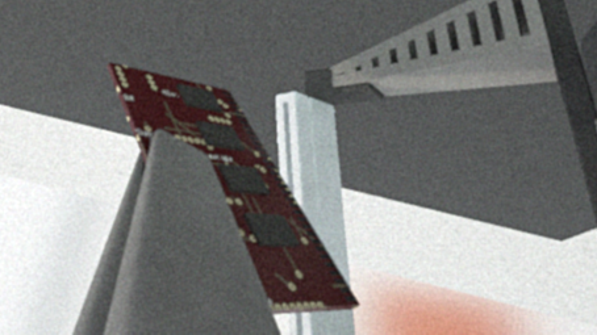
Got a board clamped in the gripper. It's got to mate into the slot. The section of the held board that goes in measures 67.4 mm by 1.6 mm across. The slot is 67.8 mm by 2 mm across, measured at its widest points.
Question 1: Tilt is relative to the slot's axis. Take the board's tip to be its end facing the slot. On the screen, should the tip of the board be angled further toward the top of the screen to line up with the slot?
No
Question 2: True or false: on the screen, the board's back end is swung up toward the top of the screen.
False
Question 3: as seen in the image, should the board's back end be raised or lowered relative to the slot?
it should be raised.
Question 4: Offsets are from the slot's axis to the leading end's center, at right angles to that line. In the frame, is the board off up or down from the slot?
up
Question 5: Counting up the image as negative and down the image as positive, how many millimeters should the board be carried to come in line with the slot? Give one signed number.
+9.8 mm
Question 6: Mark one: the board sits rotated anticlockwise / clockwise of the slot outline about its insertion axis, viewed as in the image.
anticlockwise
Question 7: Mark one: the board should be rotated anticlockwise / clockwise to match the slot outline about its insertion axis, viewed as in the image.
clockwise
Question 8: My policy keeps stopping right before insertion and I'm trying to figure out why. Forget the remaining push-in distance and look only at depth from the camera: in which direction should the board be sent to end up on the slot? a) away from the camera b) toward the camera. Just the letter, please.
a
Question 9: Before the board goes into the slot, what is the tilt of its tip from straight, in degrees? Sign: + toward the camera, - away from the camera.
+8°
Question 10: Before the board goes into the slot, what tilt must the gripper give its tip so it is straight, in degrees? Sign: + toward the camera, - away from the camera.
-8°
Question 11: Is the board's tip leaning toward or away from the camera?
It's leaning toward the camera.
